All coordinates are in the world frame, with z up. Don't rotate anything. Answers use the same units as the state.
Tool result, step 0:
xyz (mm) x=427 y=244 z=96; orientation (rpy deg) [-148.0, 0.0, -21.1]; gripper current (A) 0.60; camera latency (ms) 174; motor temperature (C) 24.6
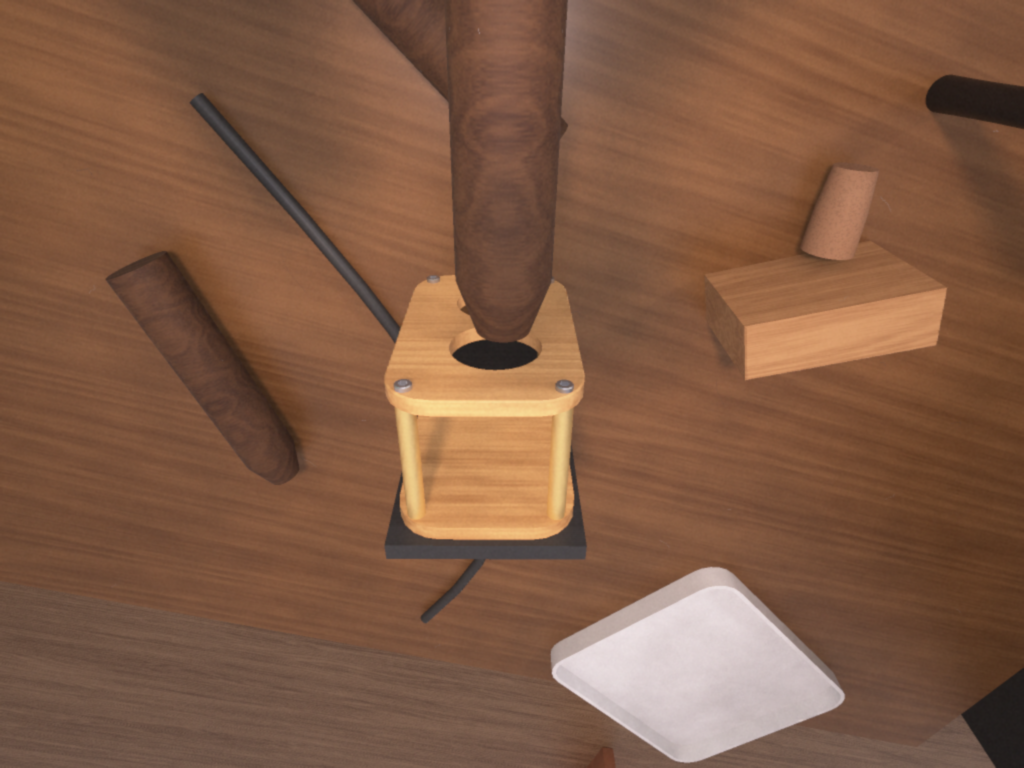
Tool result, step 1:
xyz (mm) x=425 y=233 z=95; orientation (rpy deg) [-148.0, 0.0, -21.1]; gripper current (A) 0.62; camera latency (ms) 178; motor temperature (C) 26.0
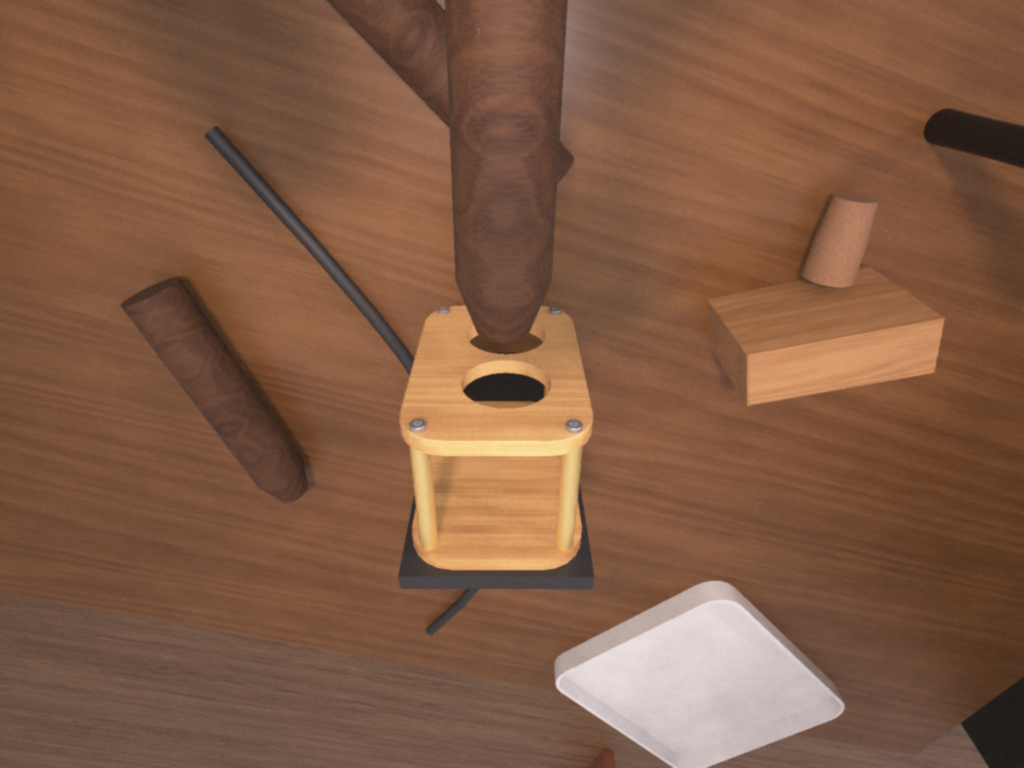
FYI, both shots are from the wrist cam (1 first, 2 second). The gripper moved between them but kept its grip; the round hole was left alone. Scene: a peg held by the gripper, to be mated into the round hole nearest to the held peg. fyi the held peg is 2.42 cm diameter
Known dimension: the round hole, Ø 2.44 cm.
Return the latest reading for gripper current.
0.62 A
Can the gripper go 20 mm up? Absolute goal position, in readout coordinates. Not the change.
x=425 y=233 z=115
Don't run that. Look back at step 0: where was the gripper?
x=427 y=244 z=96
